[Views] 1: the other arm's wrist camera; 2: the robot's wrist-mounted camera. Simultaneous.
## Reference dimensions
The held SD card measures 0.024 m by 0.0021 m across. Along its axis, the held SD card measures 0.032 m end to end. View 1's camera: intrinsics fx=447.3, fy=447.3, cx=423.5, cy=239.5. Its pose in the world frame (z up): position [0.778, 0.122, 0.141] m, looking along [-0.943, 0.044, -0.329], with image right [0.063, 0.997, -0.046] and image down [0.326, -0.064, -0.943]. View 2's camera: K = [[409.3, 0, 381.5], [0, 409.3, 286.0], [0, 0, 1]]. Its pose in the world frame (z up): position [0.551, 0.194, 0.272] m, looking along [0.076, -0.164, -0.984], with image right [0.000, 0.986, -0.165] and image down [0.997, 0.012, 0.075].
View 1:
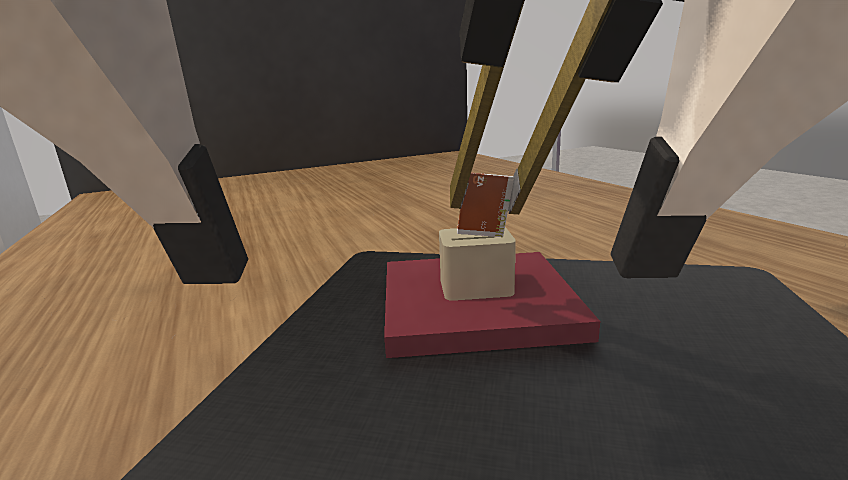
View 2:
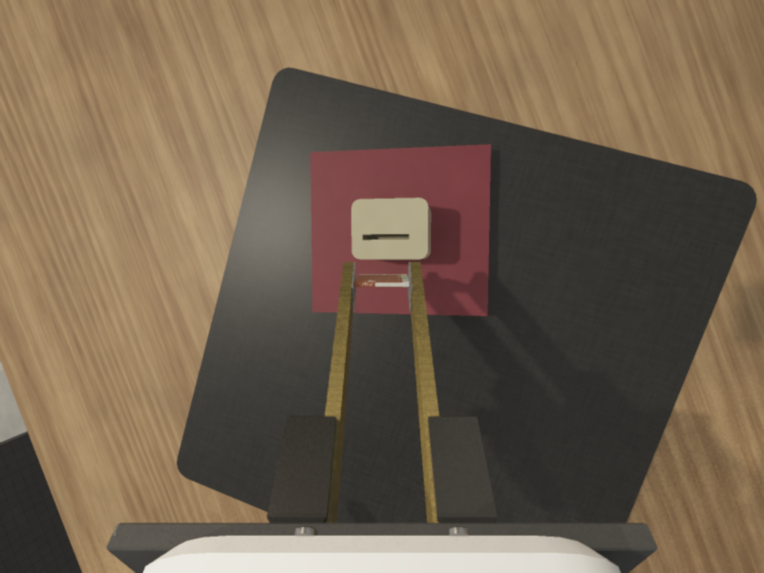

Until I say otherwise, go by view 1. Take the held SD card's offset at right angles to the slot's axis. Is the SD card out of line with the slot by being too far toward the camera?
Yes
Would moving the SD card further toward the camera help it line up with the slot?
No
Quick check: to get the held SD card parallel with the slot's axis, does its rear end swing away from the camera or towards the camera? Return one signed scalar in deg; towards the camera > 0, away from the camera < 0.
-2
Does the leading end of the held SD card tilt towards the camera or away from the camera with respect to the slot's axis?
Away
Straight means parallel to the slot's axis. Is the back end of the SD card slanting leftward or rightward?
It slants rightward.
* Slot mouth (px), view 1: (473, 238)
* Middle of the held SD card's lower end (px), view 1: (479, 235)
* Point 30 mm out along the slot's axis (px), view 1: (473, 185)
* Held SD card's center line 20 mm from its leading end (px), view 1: (485, 198)
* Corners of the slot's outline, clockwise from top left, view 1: (451, 238), (494, 235), (496, 237), (451, 240)
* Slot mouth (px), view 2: (385, 236)
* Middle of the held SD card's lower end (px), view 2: (382, 275)
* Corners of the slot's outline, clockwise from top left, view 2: (362, 234), (409, 233), (409, 239), (362, 240)
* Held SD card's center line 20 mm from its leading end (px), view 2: (382, 281)
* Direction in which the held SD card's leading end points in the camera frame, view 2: [0.02, -0.14, 0.99]
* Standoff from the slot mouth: 8.5 mm
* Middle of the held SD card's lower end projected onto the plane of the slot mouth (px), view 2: (385, 275)
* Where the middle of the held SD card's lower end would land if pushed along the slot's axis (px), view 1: (479, 250)
